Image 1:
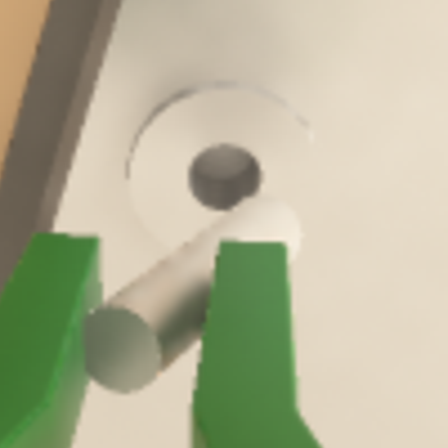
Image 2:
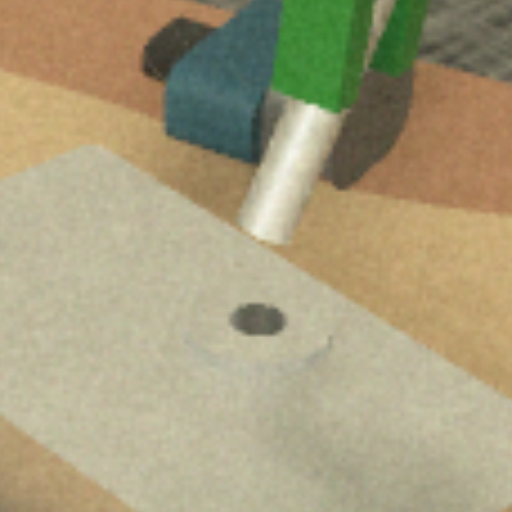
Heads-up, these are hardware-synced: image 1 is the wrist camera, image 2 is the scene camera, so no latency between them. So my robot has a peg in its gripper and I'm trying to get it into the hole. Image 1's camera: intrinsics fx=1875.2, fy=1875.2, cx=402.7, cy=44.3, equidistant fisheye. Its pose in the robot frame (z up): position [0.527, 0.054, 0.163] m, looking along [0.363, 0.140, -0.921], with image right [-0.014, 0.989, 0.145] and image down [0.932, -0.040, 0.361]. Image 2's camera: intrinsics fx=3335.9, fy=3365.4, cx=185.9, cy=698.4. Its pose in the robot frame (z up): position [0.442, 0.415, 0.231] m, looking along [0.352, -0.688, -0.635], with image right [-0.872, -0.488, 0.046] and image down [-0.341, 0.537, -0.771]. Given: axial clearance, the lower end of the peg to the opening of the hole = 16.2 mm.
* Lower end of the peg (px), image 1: (264, 232)
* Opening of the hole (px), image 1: (224, 177)
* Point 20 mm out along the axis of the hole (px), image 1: (236, 262)
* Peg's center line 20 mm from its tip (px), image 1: (190, 291)
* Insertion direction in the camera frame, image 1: [-0.14, -0.36, 0.92]
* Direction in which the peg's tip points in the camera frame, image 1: [0.28, -0.18, 0.94]
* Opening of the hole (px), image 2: (258, 319)
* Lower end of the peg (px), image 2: (262, 232)
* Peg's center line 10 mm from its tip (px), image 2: (292, 164)
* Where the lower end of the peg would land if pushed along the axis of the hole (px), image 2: (255, 333)
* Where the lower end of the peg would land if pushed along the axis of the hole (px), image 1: (253, 165)
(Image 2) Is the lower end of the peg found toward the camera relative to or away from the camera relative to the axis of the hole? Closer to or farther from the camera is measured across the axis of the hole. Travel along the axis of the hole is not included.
Toward
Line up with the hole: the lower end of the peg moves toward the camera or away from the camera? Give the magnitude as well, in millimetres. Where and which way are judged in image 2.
Away, 3.5 mm
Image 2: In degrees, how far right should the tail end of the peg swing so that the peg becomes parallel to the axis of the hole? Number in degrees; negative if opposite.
-19
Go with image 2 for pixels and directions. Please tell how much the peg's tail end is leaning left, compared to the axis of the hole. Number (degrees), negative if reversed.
-19
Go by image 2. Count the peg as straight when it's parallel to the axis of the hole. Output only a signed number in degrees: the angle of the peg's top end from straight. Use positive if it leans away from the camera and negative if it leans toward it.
18
